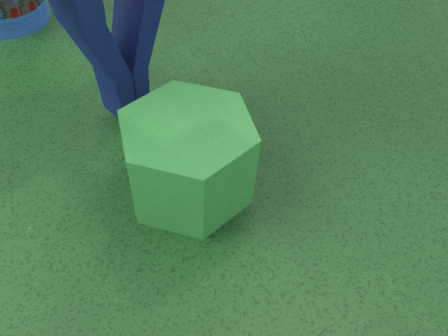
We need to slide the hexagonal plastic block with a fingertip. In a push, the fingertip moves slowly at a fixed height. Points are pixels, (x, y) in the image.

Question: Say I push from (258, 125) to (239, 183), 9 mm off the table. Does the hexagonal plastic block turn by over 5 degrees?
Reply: Yes
